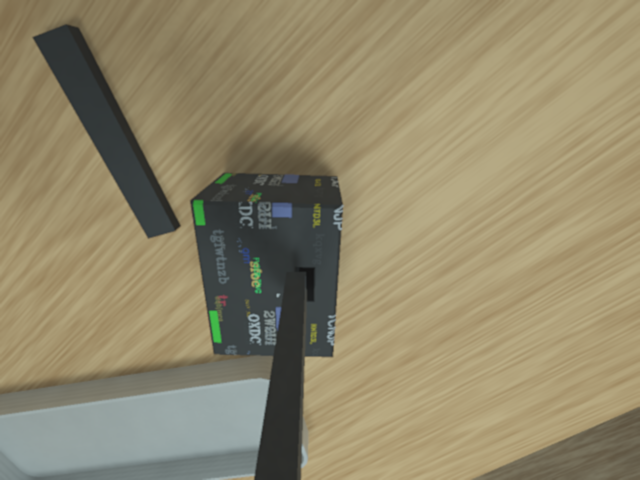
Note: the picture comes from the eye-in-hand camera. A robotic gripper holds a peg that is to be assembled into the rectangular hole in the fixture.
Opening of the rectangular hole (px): [304, 284]
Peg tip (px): [296, 290]
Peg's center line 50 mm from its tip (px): [286, 403]
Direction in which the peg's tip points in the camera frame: [-0.02, -0.39, 0.92]
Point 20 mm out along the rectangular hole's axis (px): [302, 316]
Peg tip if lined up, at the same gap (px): [303, 297]
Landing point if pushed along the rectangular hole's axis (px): [298, 278]

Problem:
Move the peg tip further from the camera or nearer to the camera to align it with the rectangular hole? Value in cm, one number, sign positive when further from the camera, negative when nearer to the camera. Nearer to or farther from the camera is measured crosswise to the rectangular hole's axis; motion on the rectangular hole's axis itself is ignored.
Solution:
0.30

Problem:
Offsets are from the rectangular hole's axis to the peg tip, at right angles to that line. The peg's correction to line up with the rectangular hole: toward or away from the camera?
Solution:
Away

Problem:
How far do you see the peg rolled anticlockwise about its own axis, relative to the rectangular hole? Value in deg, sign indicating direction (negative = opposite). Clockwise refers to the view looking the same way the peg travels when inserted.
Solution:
2

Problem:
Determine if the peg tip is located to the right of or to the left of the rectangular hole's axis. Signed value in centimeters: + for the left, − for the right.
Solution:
0.30

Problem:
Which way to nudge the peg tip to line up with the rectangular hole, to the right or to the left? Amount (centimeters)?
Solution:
Right, 0.30 cm

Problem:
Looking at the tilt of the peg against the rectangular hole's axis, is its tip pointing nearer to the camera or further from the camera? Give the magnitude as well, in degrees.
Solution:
Further, 2 deg

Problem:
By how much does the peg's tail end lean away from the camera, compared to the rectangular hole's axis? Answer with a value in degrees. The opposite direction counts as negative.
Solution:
-2

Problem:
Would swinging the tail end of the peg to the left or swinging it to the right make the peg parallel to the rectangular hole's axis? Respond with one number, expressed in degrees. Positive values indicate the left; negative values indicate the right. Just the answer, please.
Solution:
1
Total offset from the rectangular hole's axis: 0.42 cm
